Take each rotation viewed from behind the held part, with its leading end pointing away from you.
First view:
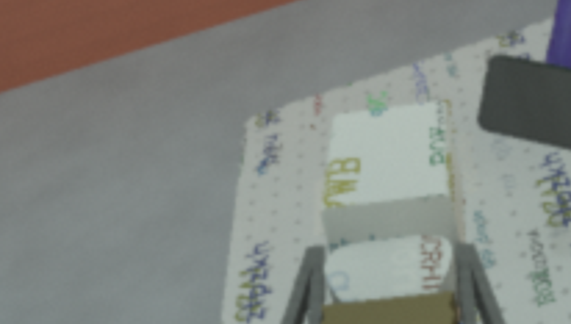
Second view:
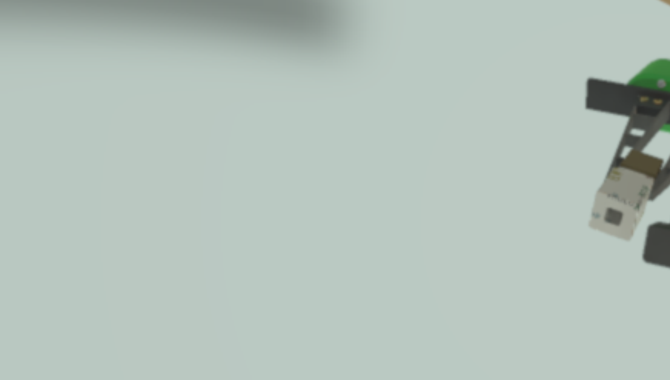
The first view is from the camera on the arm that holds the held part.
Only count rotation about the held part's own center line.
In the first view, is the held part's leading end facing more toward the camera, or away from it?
Away
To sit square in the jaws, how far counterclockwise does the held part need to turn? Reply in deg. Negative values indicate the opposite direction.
-9
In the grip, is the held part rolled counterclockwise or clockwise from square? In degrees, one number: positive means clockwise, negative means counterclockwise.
-9
